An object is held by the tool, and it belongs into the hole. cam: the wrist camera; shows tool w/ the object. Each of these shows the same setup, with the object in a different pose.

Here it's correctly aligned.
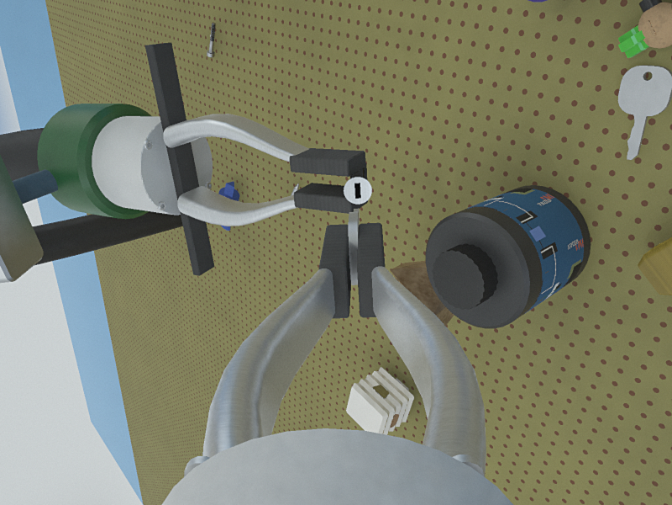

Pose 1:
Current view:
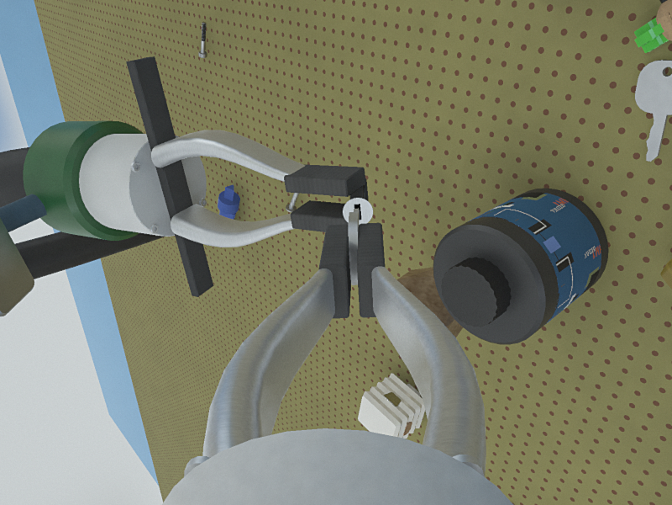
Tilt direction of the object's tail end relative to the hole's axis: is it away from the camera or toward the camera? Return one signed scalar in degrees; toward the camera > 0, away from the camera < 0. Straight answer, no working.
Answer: +2
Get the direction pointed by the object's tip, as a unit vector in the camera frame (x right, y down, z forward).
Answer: [0.06, -0.42, 0.90]

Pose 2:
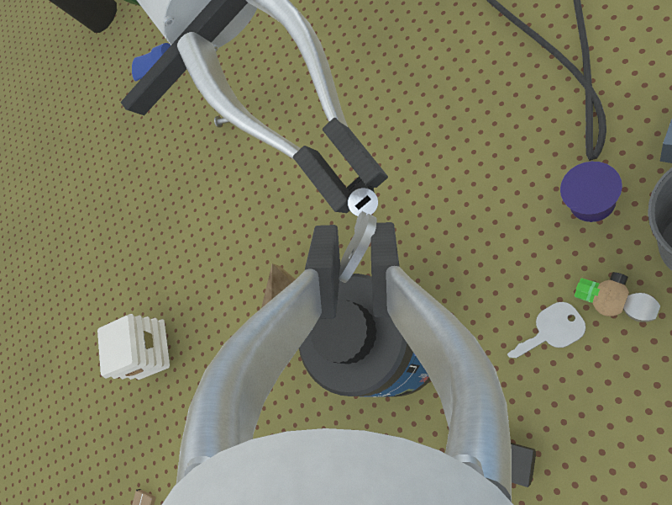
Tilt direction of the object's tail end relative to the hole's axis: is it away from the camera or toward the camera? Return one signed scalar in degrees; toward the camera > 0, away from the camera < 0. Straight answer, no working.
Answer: +1
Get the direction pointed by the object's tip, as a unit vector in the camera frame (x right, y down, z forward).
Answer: [0.10, -0.39, 0.92]

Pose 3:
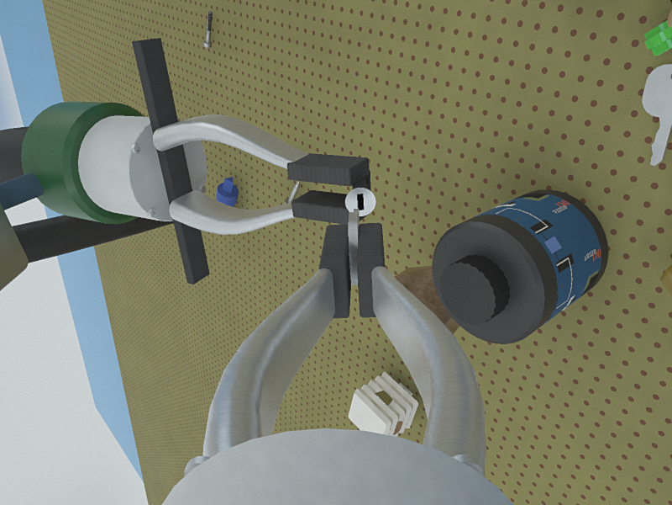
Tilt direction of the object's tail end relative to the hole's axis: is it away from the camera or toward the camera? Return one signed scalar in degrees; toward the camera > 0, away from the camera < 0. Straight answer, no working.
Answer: +2
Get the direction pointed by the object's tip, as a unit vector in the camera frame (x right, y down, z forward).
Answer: [0.06, -0.42, 0.90]

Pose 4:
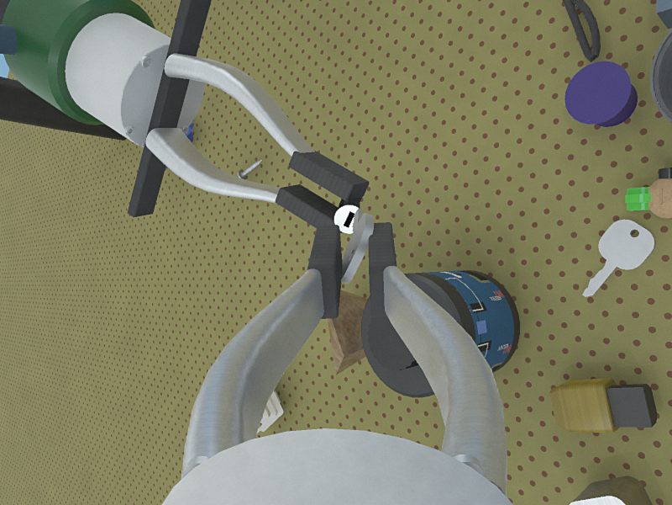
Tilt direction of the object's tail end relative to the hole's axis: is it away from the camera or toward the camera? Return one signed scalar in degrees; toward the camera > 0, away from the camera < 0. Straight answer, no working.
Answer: 0
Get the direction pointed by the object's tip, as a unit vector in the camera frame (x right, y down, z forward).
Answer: [0.06, -0.42, 0.90]

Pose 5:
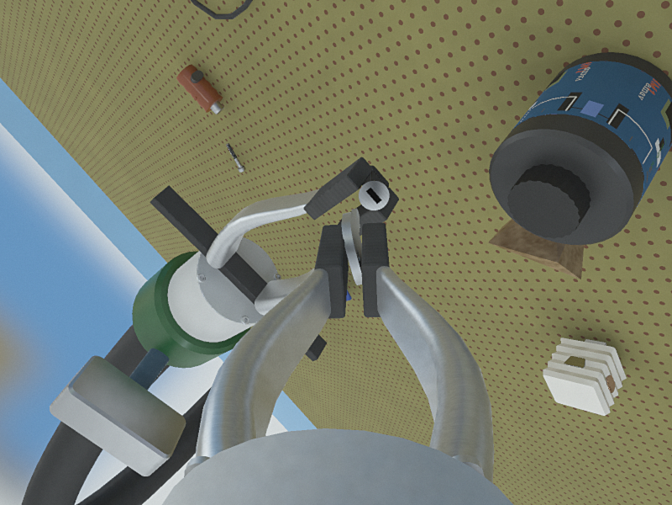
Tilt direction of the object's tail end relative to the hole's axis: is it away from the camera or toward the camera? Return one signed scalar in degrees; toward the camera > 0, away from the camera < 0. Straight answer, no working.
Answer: -3
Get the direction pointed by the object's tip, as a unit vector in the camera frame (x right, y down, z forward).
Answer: [0.06, -0.42, 0.90]

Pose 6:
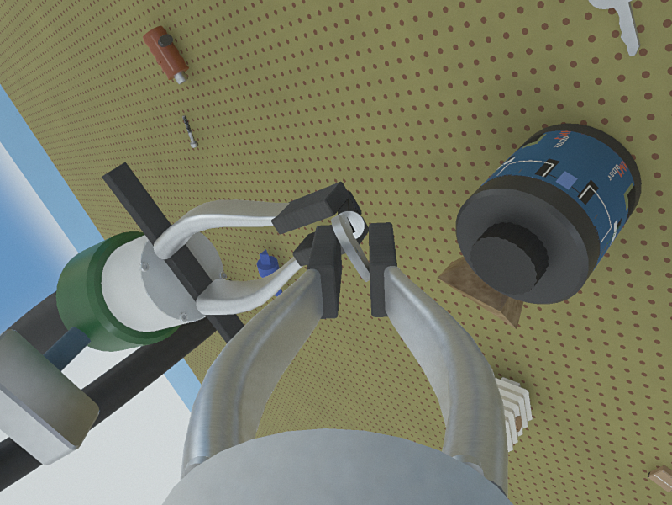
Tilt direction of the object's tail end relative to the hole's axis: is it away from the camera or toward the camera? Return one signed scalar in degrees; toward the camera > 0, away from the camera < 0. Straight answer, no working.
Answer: +3
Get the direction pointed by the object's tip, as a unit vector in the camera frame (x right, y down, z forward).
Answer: [-0.05, -0.35, 0.93]
